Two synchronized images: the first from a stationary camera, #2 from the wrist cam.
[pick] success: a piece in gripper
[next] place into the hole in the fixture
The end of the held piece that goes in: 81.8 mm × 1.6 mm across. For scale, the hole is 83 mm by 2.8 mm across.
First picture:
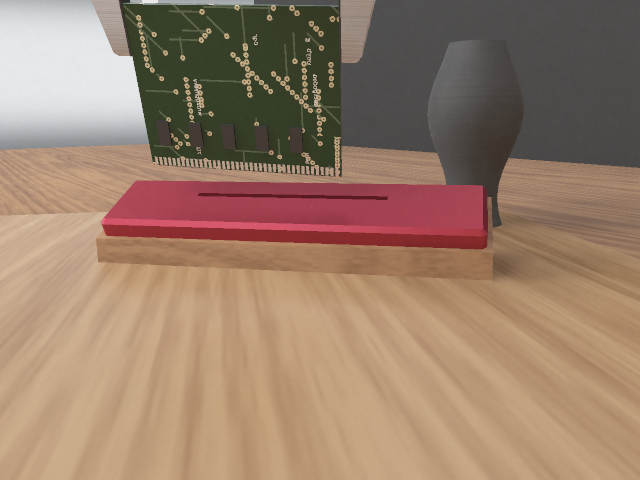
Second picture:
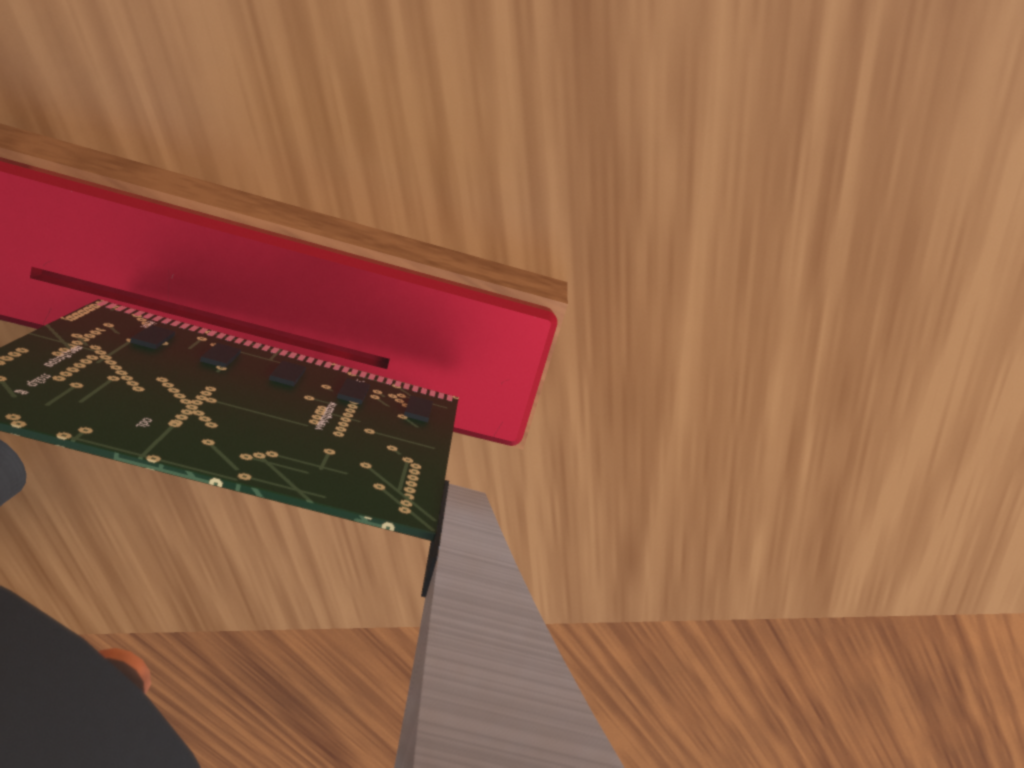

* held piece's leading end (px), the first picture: (245, 170)
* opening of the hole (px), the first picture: (289, 196)
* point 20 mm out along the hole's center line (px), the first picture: (283, 153)
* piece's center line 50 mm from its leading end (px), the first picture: (232, 48)
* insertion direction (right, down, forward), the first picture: [0.10, 0.81, 0.58]
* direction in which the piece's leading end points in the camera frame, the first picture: [0.03, 0.84, 0.54]
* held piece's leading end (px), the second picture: (281, 352)
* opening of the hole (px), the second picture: (215, 319)
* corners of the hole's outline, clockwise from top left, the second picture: (35, 267), (386, 357), (383, 368), (33, 279)
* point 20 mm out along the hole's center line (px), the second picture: (191, 338)
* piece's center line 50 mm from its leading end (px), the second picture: (209, 433)
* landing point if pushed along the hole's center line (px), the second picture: (290, 340)
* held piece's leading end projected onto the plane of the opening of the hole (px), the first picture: (249, 195)

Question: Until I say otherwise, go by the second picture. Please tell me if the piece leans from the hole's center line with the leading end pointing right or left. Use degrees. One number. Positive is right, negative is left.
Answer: 4

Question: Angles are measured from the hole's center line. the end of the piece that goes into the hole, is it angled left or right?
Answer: right

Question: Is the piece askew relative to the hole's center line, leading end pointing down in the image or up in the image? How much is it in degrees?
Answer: up, 2°

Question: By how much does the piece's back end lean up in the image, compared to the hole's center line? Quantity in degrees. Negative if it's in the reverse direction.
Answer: -2

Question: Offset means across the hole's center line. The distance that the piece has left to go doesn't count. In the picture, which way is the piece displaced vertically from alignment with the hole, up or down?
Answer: Down

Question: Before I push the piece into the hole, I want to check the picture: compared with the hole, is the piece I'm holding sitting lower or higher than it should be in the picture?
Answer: lower

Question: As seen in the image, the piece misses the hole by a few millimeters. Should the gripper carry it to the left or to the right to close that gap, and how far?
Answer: To the left, 17.0 mm
